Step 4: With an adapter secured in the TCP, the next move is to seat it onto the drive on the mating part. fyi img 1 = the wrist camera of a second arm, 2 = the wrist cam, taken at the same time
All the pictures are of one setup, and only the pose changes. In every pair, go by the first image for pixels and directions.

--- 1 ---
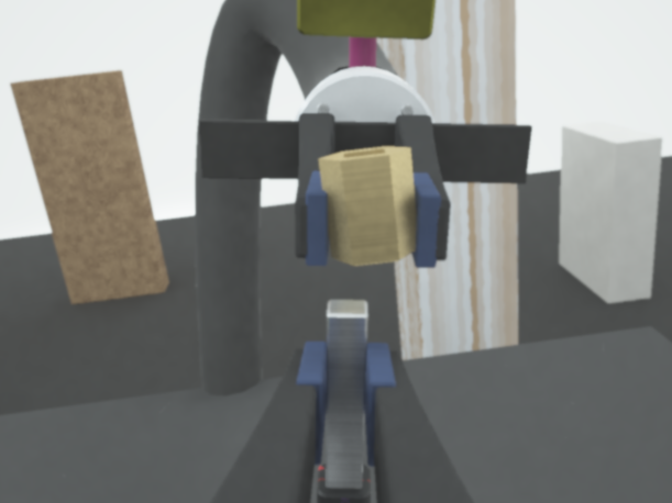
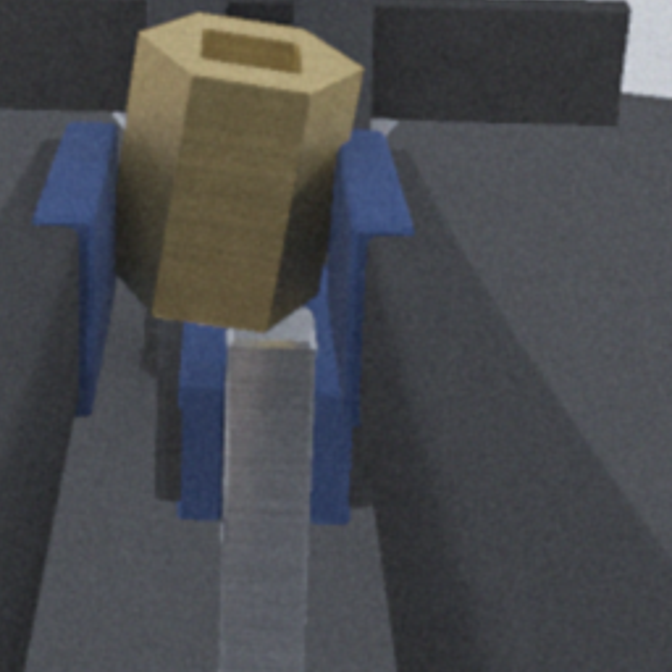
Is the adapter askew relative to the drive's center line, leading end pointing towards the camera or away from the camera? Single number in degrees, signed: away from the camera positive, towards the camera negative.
-3

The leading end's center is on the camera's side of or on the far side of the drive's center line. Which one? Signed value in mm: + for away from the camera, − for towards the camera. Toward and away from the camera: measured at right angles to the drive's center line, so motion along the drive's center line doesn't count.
11.6
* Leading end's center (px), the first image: (375, 253)

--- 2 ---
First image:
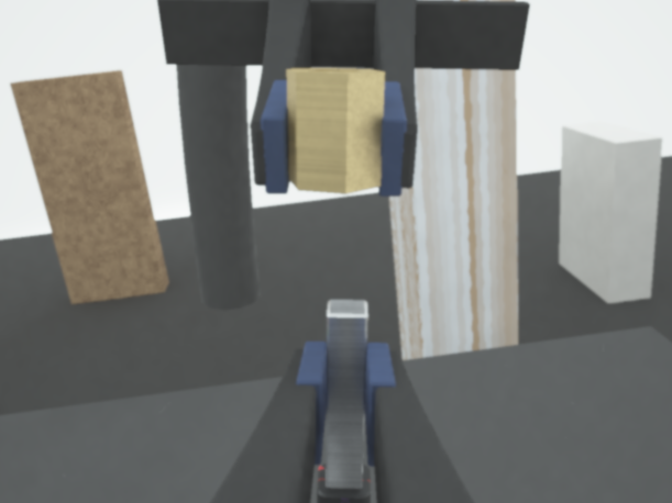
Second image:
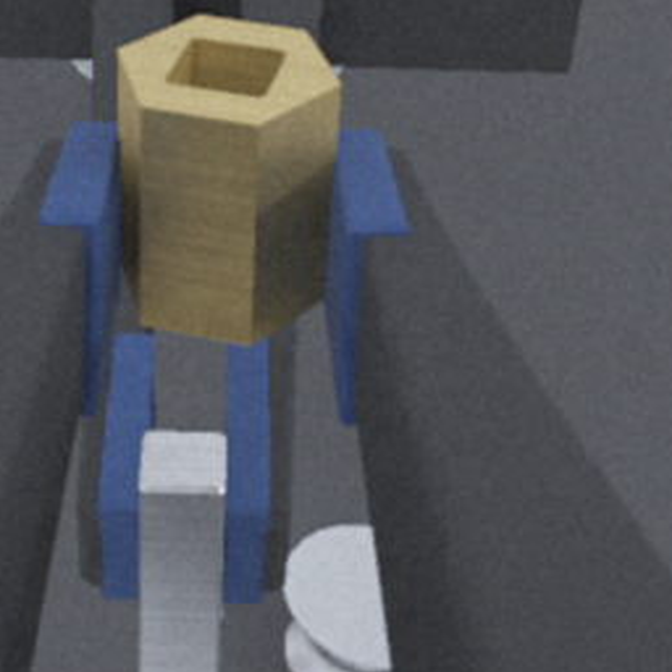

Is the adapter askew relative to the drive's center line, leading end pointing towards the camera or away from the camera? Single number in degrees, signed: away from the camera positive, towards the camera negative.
0

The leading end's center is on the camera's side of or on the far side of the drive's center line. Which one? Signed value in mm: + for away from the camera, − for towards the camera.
5.2
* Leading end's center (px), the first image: (333, 183)

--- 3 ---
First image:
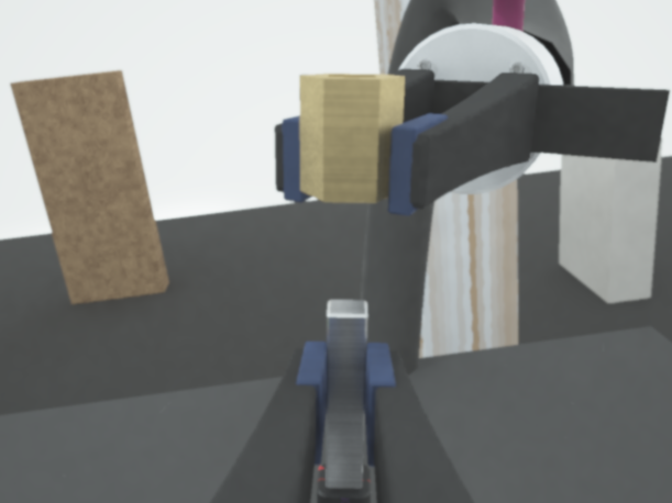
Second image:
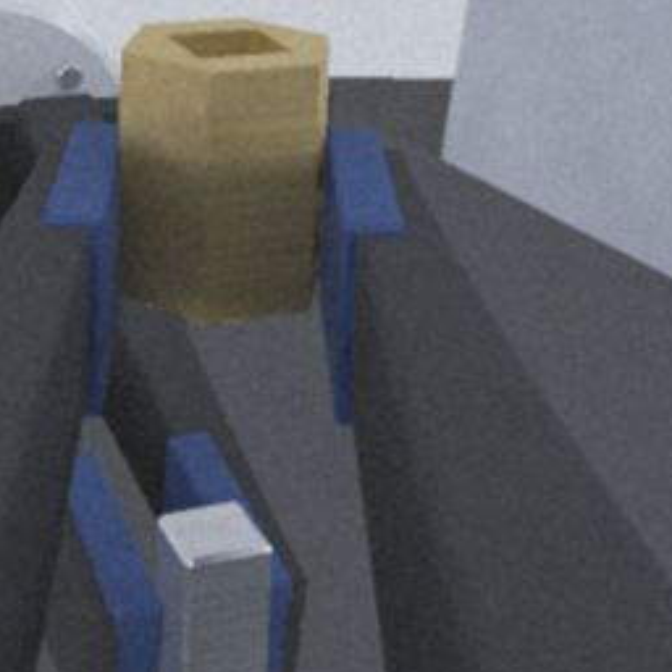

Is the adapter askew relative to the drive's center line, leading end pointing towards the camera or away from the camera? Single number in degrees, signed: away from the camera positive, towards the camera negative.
0

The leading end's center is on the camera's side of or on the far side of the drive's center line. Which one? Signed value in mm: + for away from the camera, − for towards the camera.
0.1
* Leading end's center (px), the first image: (349, 192)
